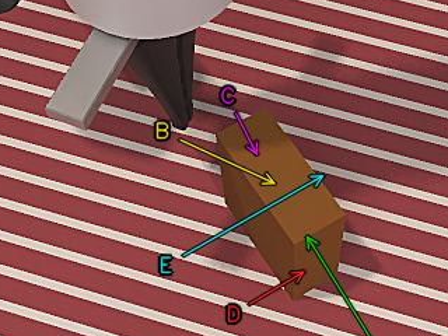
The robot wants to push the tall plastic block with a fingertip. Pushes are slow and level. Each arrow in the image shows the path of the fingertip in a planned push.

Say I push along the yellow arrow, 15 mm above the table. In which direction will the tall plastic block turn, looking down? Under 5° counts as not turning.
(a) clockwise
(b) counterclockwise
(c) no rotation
a
